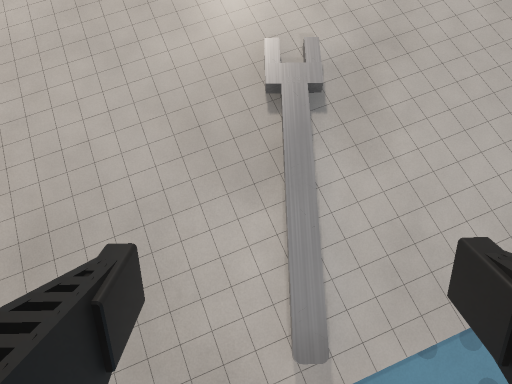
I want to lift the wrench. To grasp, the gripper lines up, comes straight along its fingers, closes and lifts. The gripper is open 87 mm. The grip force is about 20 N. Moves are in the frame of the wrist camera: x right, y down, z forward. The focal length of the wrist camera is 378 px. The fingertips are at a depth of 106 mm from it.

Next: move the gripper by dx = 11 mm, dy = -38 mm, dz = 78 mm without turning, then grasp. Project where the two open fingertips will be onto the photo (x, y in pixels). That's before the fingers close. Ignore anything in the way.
[211, 161] and [389, 157]

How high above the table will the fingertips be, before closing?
13 mm

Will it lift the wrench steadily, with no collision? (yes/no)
yes

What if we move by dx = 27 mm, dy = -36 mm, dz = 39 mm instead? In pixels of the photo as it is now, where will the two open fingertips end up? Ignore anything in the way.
[241, 159] and [468, 154]

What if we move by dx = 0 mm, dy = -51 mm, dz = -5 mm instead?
[135, 87] and [461, 80]

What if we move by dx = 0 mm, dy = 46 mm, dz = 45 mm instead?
[175, 363] and [393, 360]

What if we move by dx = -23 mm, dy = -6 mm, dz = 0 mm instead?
[59, 252] and [368, 247]

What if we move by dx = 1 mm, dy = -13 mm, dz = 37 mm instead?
[174, 218] and [405, 213]

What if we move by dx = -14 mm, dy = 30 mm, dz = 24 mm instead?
[121, 344] and [373, 340]
